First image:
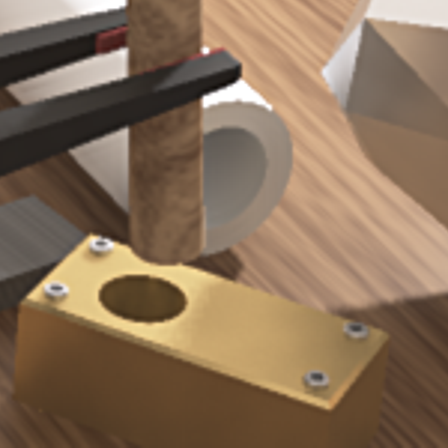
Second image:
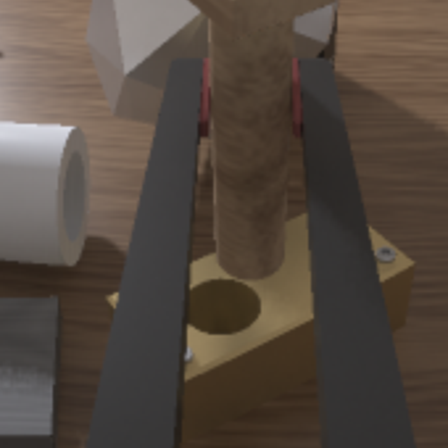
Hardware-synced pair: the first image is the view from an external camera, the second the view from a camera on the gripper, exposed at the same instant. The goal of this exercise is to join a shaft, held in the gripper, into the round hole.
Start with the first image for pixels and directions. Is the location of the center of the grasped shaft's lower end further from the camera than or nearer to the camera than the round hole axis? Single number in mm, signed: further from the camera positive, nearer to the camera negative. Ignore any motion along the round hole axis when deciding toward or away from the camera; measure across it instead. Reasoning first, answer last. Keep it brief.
The first image: tip at [166, 244], round hole at [142, 298]
The second image: tip at [250, 254], round hole at [221, 306]
Let g be the gap along the axis, d the offset away from the first image's camera, and s the offset to the right in the first image
s ≈ 3.9 mm
In the first image it looks 11.2 mm out along the axis: 0.85 g + 0.53 d = 11.2
In the second image it looks 6.7 mm across the axis (right is positive): -0.8 d + 0.6 s = 6.7
Solving: g = 16.6 mm, d = -5.4 mm
Final answer: -5.4

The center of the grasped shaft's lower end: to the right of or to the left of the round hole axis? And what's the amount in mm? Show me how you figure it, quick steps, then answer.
Tip at [166, 244], round hole at [142, 298]
Gap along the axis ≈ 16.7 mm
Pushed straight in, it lands at [160, 314]
Its miss has a component of 18.8 px to the right
Scale that way ≈ 4.87 px/mm
Offset = 18.8 / 4.87 = 3.9 mm
Final answer: right, 3.9 mm

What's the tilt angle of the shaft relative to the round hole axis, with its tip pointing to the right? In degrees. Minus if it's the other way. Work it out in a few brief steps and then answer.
Tip at [166, 244]
50 mm back along its center line: [164, 31]
If it were straight, that would be at [187, 25]
The difference has a component of 22.1 px to the left
At about 5.1 px/mm, that's 22.1 / 5.1 = 4.3 mm
Its upper end leans asin(4.3 / 50) = 5° that way, so its tip points to the right
Final answer: +5

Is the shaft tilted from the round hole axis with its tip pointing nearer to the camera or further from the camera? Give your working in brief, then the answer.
If it were straight, the shaft would be seen about 59° from end-on
It's seen about 56° from end-on
Its upper end leans 59 - 56 = 3° nearer to the camera, so its tip points further from the camera
Final answer: further
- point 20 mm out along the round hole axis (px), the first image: [150, 214]
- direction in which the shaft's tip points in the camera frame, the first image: [0.03, 0.91, 0.42]
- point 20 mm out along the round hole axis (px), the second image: [219, 243]
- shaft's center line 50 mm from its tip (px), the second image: [251, 74]
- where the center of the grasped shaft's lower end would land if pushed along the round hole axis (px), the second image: [250, 305]
